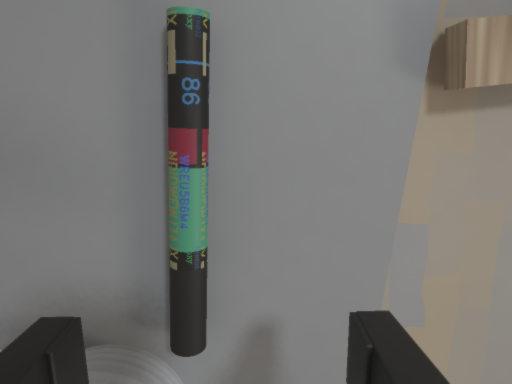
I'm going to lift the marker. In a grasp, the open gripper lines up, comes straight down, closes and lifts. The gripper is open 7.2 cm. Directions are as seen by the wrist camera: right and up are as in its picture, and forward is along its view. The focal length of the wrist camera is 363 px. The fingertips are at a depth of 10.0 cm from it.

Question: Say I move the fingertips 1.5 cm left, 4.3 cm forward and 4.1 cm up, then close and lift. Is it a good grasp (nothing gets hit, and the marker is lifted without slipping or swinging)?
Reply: No.

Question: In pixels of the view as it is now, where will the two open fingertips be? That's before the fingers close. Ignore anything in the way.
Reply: [98, 200] and [281, 198]
